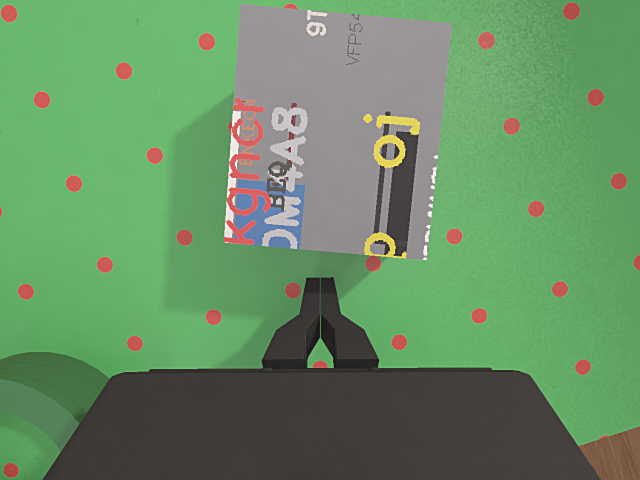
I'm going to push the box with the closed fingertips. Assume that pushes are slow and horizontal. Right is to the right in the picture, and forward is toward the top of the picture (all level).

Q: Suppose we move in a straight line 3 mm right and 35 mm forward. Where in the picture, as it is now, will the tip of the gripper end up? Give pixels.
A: (326, 217)

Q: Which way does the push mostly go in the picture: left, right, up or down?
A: up

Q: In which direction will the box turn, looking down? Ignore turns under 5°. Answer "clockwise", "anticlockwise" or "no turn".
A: no turn
